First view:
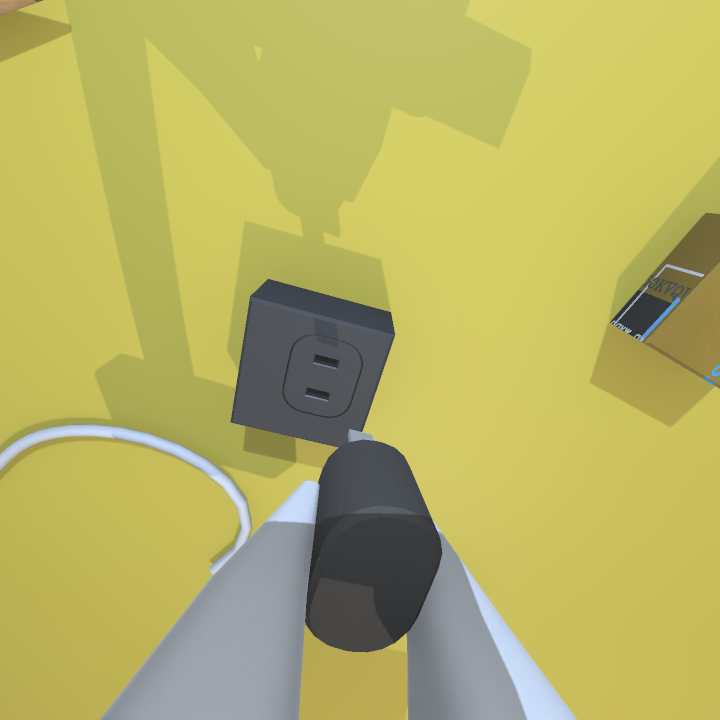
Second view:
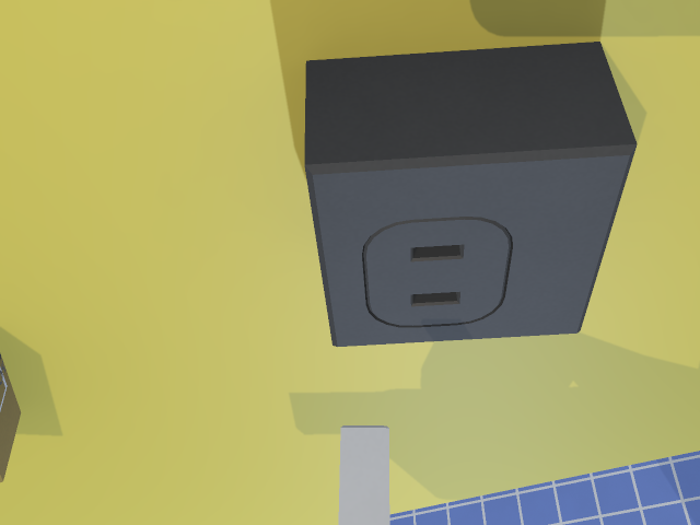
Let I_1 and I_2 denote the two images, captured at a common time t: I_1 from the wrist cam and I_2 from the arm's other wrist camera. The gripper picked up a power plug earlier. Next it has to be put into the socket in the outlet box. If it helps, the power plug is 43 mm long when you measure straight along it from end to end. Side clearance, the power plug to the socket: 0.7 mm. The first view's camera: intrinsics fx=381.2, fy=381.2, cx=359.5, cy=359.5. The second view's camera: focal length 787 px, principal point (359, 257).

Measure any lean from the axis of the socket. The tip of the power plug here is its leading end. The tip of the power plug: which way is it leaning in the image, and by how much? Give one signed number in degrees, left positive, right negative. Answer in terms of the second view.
-4°
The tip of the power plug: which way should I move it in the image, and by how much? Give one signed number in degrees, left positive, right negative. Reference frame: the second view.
4°
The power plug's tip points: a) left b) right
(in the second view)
b
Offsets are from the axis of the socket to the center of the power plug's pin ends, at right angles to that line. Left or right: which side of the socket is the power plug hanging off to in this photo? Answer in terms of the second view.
left
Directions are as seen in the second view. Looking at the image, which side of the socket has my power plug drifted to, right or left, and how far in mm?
Left, 12.6 mm
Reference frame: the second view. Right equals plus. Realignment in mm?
12.6 mm
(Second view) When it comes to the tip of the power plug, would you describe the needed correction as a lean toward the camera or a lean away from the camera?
Away
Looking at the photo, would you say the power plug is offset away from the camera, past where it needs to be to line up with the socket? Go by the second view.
No
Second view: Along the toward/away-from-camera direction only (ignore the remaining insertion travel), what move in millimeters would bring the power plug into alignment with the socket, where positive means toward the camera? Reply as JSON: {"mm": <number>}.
{"mm": -4.4}
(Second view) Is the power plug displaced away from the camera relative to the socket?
No
